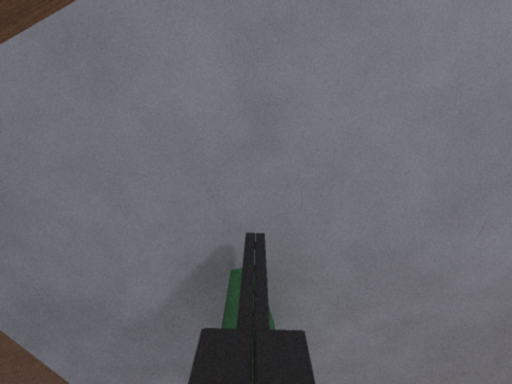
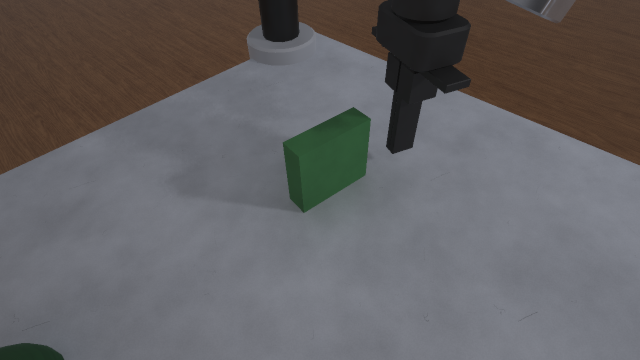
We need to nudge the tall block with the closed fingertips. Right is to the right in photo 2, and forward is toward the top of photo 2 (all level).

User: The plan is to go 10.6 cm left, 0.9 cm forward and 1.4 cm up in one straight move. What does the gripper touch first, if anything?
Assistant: The tall block
